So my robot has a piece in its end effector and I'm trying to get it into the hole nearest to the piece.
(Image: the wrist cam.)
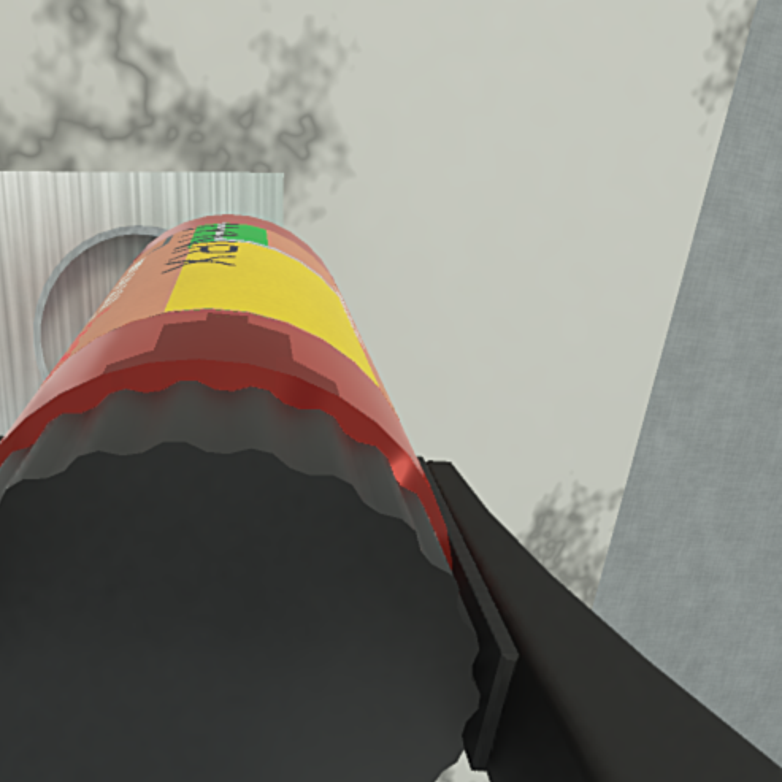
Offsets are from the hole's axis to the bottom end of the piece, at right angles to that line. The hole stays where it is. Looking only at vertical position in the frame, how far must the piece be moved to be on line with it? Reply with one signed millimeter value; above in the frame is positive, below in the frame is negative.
-6.1 mm
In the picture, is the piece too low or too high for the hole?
It's too high in the picture.
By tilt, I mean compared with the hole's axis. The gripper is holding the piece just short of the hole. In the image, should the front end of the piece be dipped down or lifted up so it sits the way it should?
down
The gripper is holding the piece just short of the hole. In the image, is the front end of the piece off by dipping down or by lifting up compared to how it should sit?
up
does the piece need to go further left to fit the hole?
yes
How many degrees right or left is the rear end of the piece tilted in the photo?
19° left.
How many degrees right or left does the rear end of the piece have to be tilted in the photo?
19° right.
